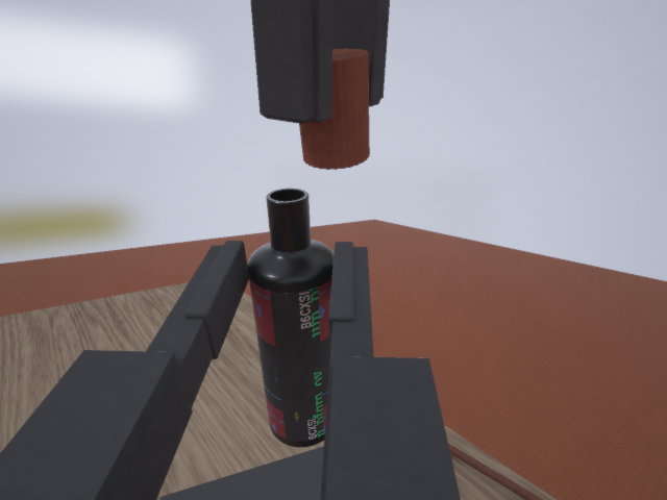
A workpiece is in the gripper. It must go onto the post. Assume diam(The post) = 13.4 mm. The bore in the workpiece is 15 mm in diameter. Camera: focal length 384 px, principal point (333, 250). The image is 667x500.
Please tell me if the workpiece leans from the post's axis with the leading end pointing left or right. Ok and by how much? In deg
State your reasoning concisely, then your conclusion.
Leading end at (336, 156)
10 mm back along its center line: (334, 121)
If it were straight, that would be at (336, 120)
The difference has a component of 2.3 px left
At about 3.56 px/mm, that's 2.3 / 3.56 = 0.6 mm
Its back end leans asin(0.6 / 10) = 3° that way, so its leading end points right
So: 3° right
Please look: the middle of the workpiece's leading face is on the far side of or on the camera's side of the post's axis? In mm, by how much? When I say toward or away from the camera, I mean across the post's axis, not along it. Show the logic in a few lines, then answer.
Leading end at (336, 156), post at (287, 194)
Gap along the axis ≈ 12.6 mm
Pushed straight on, it lands at (336, 196)
Its miss has a component of 3.4 px towards the camera
Scale that way ≈ 1.12 px/mm
Offset = 3.4 / 1.12 = 3.0 mm
So: 3.0 mm to the camera's side
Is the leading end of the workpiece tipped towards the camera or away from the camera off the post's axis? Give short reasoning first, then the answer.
If it were straight, the workpiece would be seen about 75° from end-on
It's seen about 69° from end-on
Its back end leans 75 - 69 = 6° towards the camera, so its leading end points away from the camera
So: away
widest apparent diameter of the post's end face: 43 px
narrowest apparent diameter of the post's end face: 15 px
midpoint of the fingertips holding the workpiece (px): (328, 109)
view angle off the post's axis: 70°
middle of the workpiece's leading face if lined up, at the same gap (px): (284, 154)
